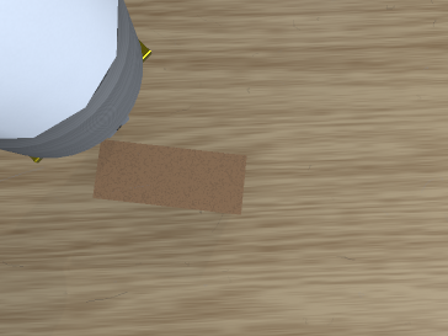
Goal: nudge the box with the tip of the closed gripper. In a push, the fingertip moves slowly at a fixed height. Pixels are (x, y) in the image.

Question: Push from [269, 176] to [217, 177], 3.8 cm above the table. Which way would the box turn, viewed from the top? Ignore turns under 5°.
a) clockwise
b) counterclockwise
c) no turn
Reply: c
